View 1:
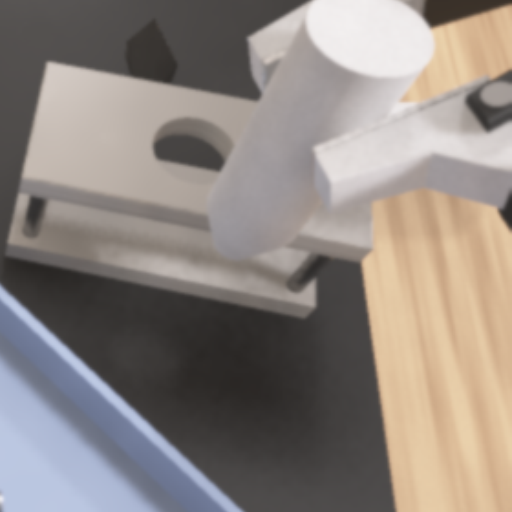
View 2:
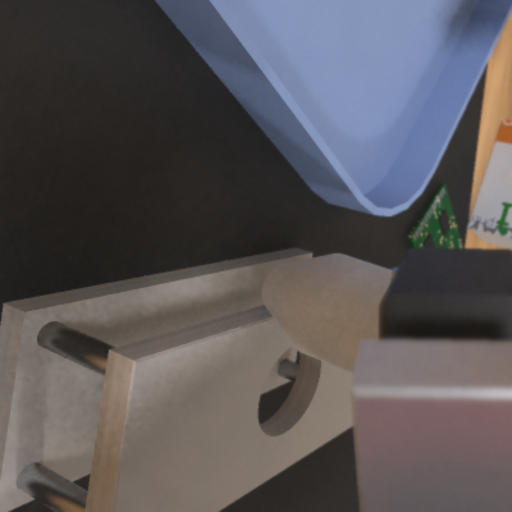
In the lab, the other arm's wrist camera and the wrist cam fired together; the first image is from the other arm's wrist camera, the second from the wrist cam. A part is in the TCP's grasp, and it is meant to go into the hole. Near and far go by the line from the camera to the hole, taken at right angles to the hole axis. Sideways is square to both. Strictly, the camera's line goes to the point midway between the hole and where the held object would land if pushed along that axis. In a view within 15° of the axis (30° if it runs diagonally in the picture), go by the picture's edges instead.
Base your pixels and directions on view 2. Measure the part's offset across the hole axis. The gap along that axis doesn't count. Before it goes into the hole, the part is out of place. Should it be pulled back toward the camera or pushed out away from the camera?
Pushed out

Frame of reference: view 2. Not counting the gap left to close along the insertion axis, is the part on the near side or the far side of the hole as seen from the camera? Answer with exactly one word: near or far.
near
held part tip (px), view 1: [233, 243]
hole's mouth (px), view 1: [194, 150]
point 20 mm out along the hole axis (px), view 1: [223, 92]
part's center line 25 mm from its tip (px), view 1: [277, 174]
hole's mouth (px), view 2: [291, 388]
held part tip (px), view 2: [277, 285]
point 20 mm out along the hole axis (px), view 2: [364, 418]
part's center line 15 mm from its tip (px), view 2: [335, 306]
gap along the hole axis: 0.3 mm
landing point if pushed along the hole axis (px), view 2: [276, 285]
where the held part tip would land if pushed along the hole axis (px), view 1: [232, 244]
